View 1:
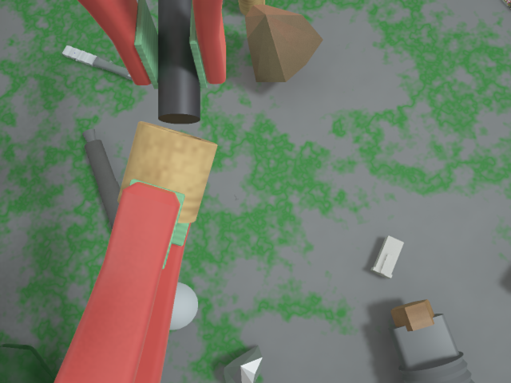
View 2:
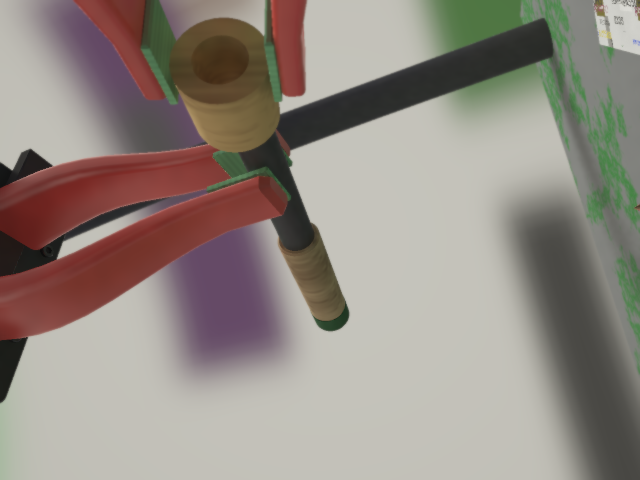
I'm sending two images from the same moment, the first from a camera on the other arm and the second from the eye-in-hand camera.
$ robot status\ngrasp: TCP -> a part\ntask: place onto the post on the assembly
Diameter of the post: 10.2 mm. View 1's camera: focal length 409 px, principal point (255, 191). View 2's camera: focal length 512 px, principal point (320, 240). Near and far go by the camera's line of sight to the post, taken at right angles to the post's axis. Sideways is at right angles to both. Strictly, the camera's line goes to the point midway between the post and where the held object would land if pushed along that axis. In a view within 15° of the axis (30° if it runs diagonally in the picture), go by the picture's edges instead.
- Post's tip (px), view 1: (179, 119)
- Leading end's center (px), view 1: (179, 132)
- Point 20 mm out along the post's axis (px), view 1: (179, 200)
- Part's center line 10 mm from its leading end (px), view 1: (168, 172)
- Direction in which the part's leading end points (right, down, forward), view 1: [0.29, -0.95, -0.12]
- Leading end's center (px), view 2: (237, 114)
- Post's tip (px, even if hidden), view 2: (249, 126)
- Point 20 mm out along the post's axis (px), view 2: (217, 51)
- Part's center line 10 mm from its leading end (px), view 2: (229, 88)
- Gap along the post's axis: 3.8 mm
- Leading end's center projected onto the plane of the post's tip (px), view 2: (243, 126)
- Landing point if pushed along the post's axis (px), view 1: (179, 117)
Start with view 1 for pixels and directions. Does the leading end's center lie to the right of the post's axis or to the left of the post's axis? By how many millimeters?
0.1 mm left
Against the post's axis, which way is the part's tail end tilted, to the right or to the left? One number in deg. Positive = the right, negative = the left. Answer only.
-16
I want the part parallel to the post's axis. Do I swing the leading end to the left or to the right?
Left
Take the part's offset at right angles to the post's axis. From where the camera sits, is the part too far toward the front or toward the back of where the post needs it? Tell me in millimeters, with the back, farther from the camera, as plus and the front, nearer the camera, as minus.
-1.7 mm
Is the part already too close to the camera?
Yes
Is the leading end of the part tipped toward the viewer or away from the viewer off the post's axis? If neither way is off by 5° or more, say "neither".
Toward
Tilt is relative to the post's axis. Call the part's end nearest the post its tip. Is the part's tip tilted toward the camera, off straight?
Yes.
